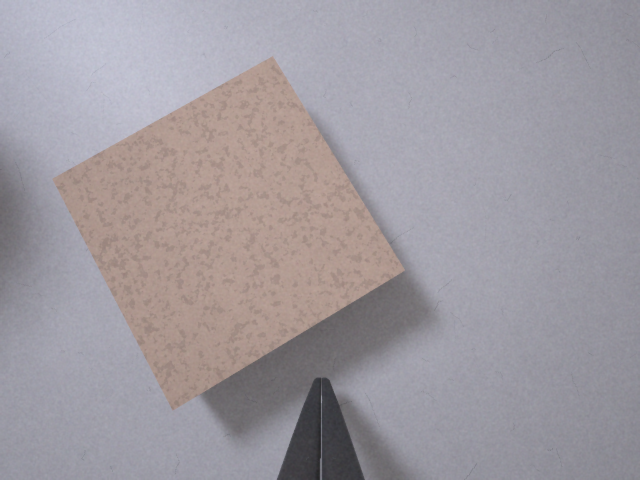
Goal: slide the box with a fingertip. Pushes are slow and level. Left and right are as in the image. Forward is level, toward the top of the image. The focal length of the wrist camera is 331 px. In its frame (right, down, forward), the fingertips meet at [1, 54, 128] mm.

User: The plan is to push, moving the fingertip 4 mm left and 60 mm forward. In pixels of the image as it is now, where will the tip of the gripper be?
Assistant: [312, 225]

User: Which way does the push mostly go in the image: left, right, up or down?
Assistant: up

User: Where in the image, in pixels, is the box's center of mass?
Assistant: [233, 227]

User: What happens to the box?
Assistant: It slides, and turns counterclockwise by about 25° (seen from above).
